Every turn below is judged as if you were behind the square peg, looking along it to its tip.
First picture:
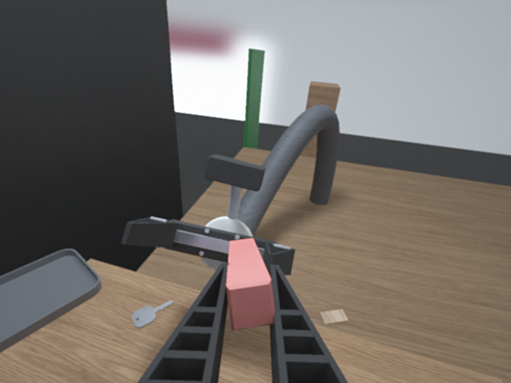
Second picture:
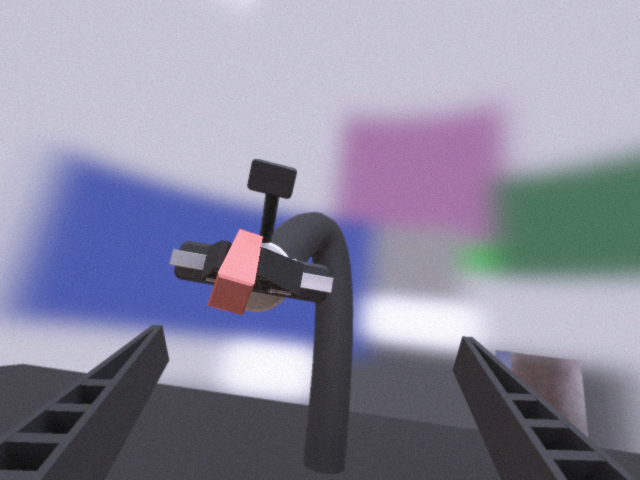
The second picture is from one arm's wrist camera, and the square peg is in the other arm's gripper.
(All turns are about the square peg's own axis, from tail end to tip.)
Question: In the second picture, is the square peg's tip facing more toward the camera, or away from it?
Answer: Toward

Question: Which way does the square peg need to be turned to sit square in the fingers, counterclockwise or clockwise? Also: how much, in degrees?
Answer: Clockwise, 9.0°
